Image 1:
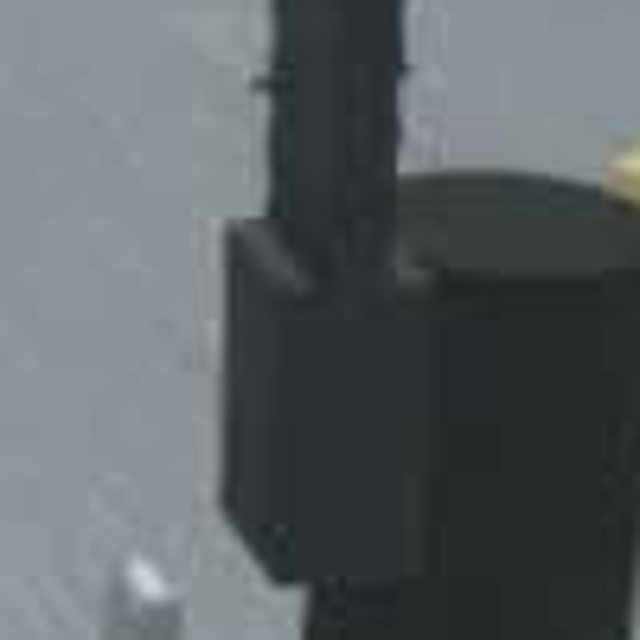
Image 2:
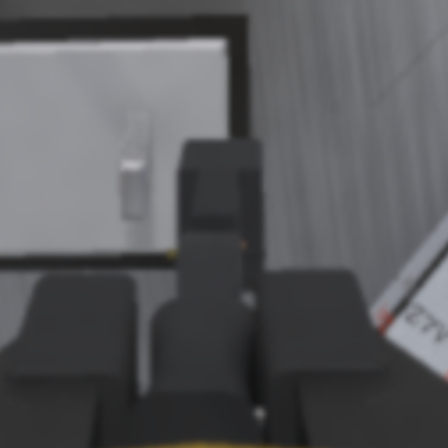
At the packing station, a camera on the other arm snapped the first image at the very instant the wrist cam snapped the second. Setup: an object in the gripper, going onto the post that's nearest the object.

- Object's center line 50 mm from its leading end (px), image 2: [212, 299]
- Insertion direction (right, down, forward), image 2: [0.01, 0.00, 1.00]
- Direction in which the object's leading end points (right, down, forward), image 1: [-0.02, 0.85, 0.53]
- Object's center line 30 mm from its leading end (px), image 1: [333, 104]
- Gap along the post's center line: 2.2 mm
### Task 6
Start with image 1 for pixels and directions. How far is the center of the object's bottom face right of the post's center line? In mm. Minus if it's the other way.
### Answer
+11.2
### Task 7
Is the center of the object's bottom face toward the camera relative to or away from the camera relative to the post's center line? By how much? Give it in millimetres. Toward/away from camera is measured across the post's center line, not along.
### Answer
Away, 3.5 mm
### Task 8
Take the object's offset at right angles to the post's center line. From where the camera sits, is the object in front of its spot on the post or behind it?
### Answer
behind
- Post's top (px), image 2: [133, 192]
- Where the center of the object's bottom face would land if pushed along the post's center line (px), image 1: [313, 572]
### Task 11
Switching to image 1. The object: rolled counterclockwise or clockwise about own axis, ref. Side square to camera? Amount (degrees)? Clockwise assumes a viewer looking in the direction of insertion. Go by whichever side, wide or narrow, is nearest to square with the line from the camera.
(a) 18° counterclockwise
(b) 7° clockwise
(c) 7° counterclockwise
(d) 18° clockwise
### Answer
a
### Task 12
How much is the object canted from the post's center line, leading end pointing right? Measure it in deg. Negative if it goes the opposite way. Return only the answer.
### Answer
+3
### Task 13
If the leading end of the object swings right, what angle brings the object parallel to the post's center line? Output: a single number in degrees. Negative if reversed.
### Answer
-3
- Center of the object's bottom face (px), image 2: [224, 194]
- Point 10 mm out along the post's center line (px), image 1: [156, 440]
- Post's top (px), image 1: [147, 580]
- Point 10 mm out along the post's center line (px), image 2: [130, 210]
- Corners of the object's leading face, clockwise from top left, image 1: [215, 509], [357, 496], [420, 578], [273, 591]
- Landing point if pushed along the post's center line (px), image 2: [223, 190]
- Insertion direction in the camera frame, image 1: [-0.07, 0.84, 0.54]
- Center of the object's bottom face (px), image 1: [316, 543]
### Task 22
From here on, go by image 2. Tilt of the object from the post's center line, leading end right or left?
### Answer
Right
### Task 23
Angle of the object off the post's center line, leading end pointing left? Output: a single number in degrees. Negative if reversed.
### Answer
-3
